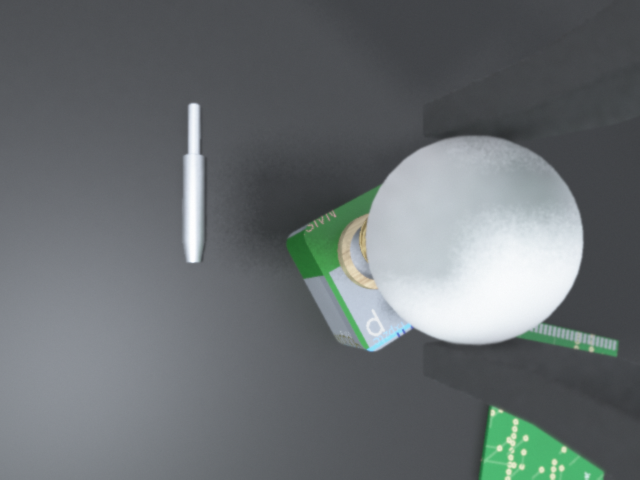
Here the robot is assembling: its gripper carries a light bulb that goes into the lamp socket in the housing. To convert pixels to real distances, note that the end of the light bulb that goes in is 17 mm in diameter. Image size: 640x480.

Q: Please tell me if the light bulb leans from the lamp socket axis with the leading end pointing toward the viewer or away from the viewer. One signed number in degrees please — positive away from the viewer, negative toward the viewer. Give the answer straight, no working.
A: +2
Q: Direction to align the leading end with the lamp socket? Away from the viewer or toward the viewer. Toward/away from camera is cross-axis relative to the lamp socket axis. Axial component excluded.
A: Away
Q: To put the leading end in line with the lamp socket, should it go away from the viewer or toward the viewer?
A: Away
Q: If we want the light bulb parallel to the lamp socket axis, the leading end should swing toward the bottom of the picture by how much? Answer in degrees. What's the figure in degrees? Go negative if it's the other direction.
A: +6
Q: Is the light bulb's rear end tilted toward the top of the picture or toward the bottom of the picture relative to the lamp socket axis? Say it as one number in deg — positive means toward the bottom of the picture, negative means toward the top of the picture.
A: +6
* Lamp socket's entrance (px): x=378, y=250
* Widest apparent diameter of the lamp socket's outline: 60 px
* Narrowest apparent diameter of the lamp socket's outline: 56 px
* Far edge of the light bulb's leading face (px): x=417, y=232
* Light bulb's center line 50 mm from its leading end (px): x=504, y=240
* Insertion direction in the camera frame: [-0.26, 0.11, 0.96]
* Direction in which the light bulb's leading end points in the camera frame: [-0.25, 0.00, 0.97]
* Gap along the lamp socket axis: 30.0 mm
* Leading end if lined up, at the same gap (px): x=421, y=240
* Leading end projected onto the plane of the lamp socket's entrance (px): x=351, y=250
